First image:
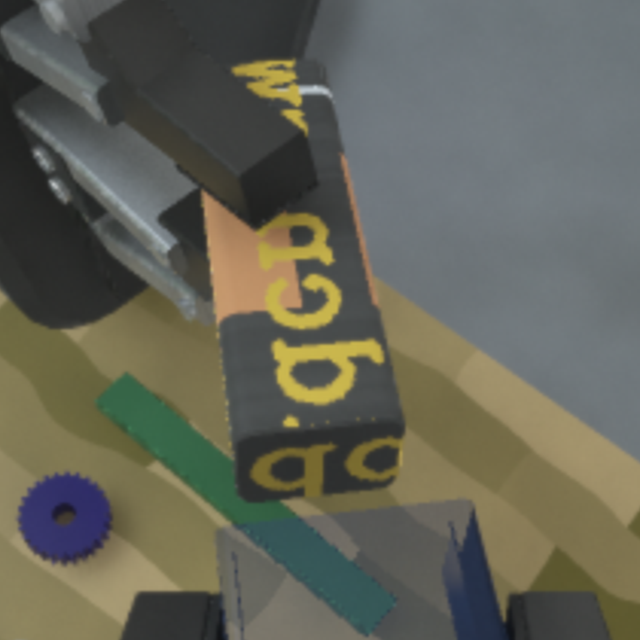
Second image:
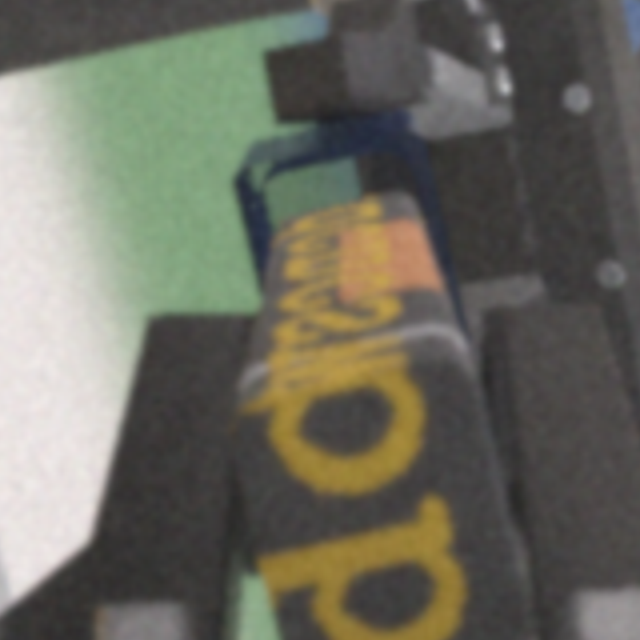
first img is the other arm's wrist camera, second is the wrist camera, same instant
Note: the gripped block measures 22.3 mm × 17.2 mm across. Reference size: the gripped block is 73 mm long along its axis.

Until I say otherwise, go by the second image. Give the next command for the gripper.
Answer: It's lined up and straight, so slide it straight in.

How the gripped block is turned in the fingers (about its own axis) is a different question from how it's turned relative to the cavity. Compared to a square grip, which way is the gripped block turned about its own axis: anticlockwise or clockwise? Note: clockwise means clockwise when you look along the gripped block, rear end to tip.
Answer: Anticlockwise
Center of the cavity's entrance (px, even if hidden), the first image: [342, 563]
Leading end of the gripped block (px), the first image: [319, 464]
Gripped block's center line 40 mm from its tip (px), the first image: [282, 244]
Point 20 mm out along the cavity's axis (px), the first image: [320, 432]
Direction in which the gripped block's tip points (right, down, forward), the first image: [0.16, 0.83, -0.53]
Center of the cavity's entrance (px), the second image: [352, 262]
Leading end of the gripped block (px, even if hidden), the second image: [362, 293]
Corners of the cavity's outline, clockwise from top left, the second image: [246, 182], [410, 144], [456, 341], [294, 379]
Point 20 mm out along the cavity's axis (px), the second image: [353, 298]
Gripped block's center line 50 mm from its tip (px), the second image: [374, 429]
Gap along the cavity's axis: 14 mm
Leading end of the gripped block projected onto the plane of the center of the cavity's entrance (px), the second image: [361, 268]
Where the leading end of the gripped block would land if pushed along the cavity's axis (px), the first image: [335, 560]
